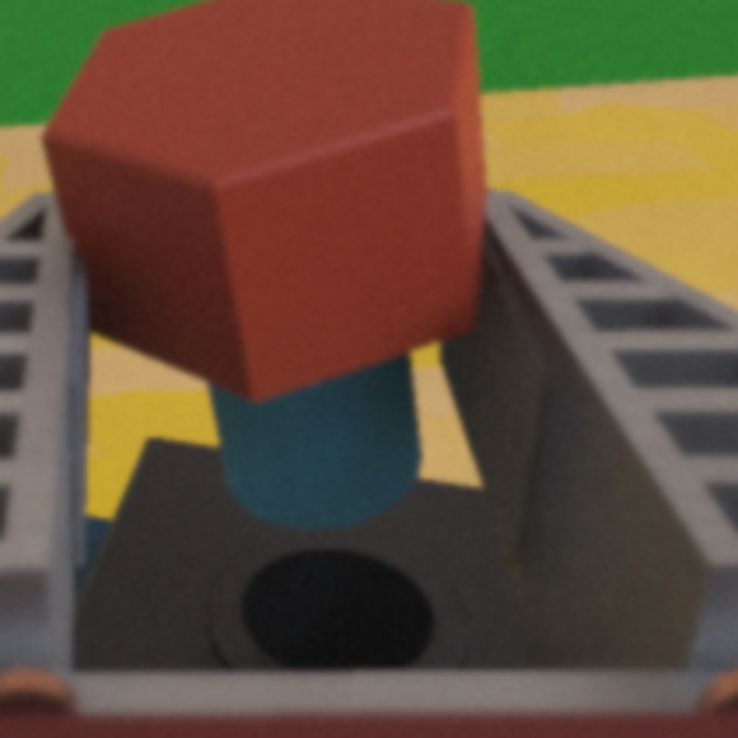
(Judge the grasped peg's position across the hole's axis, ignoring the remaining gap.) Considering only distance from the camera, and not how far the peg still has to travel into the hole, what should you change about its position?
Move it closer to the camera
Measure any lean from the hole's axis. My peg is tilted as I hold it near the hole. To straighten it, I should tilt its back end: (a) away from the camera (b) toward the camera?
a
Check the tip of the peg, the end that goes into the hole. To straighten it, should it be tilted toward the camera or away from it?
Toward the camera
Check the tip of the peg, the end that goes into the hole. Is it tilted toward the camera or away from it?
Away from it
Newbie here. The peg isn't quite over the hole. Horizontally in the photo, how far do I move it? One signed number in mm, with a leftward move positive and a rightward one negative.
-2 mm
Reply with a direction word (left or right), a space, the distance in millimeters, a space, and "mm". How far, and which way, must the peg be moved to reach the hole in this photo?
right 2 mm
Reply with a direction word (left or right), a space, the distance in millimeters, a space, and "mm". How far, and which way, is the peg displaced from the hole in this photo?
left 2 mm
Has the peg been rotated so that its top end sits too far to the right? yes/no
no
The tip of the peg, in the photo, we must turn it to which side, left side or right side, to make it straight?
left
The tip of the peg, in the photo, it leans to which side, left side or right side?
right
